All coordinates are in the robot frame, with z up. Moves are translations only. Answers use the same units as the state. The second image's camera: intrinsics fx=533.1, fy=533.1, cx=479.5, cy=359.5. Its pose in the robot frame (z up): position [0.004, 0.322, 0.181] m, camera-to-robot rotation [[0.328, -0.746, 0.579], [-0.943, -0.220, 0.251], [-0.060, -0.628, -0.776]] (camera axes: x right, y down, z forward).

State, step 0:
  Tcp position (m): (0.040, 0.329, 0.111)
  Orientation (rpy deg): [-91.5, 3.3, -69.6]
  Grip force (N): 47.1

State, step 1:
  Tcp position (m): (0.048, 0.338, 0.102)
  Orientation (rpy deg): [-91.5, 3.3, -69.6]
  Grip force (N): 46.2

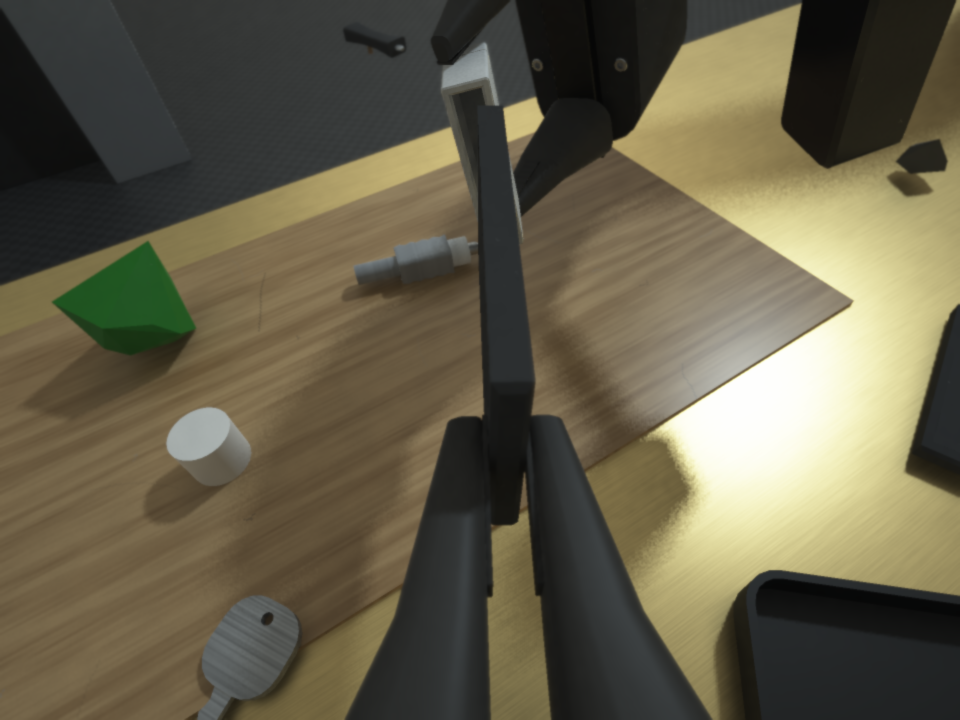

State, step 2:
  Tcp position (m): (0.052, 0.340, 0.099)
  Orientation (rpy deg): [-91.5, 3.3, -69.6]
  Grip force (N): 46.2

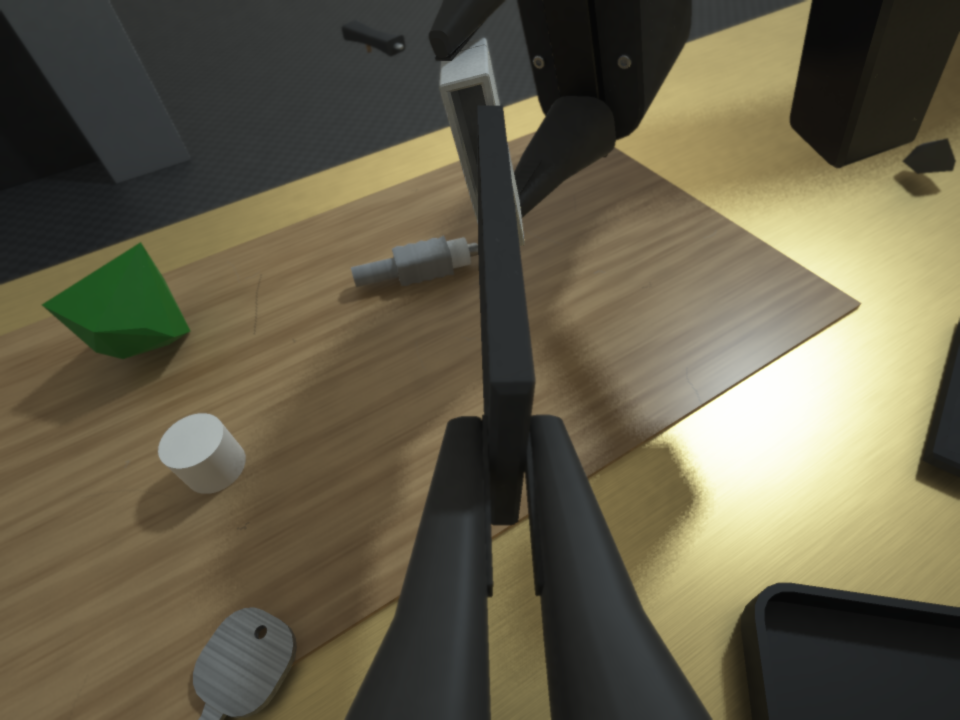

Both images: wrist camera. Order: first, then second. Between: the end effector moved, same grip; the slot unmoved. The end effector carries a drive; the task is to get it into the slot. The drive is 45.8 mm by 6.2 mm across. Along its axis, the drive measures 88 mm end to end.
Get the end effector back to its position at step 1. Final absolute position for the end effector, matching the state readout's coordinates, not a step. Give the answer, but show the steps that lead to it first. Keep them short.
Now at (0.052, 0.340, 0.099)
Move by (-0.004, -0.002, 0.003)
x: 0.052 - 0.004 = 0.048
y: 0.340 - 0.002 = 0.338
z: 0.099 + 0.003 = 0.102
Answer: (0.048, 0.338, 0.102)
